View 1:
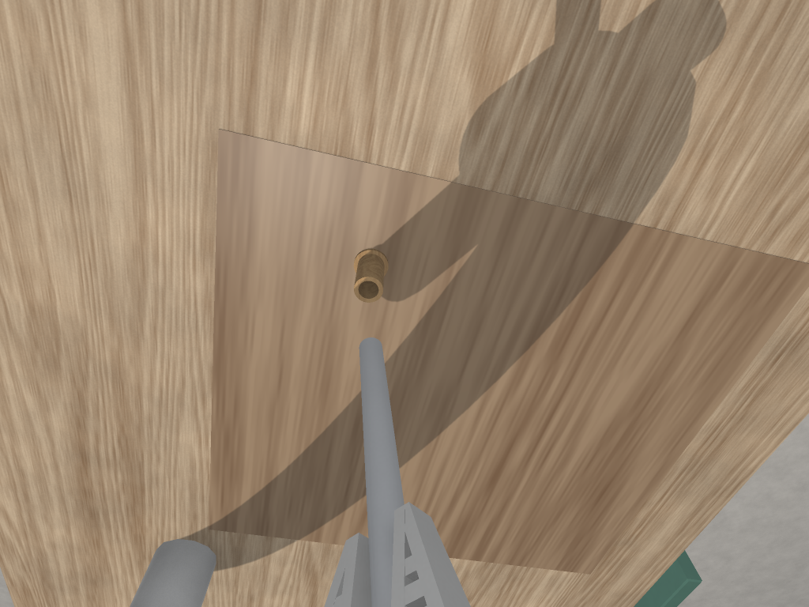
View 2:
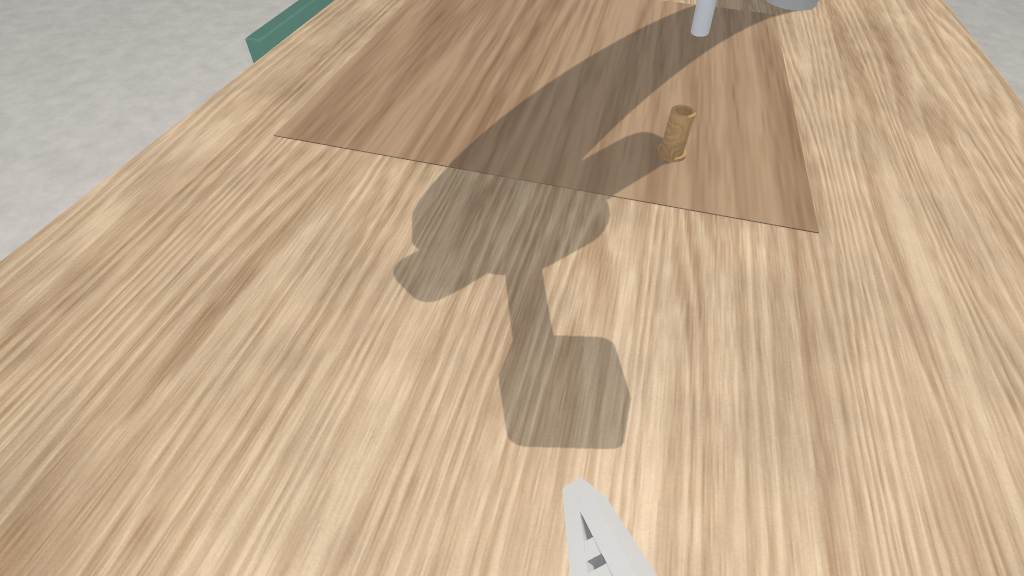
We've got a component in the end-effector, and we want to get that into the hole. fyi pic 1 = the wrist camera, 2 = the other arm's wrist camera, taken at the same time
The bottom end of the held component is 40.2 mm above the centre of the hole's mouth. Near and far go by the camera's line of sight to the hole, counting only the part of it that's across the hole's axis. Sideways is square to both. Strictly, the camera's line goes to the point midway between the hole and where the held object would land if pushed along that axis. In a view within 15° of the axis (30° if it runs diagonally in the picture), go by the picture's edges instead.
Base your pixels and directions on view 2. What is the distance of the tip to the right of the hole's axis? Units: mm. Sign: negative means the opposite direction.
-3.5
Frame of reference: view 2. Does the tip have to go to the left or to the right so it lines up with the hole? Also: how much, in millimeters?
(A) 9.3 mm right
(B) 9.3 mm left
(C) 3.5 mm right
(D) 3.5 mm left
C
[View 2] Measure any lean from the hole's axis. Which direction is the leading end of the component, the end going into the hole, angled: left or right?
right
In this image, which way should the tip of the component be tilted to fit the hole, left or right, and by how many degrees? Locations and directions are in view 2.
Left, 4 degrees
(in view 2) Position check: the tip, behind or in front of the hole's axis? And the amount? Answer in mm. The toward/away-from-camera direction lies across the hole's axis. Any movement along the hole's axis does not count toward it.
behind, 1.7 mm
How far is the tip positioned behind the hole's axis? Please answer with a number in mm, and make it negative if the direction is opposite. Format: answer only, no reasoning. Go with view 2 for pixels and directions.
1.7
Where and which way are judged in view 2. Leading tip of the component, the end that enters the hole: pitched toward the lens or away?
Away
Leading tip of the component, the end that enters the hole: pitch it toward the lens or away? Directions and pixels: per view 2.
Toward the lens
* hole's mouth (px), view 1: (368, 289)
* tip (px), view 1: (370, 347)
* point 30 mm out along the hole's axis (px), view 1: (364, 326)
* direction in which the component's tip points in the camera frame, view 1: [-0.11, -0.42, 0.90]
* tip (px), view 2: (699, 32)
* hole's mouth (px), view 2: (683, 111)
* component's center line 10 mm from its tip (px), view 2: (704, 11)
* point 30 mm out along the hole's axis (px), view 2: (700, 55)
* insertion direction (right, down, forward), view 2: [-0.03, 0.66, 0.75]
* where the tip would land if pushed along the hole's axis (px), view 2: (677, 108)
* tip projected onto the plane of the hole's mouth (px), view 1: (374, 295)
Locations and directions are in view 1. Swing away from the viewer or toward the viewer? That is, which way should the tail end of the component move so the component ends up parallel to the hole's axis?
away
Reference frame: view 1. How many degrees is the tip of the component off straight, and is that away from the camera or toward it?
6°, away from the camera
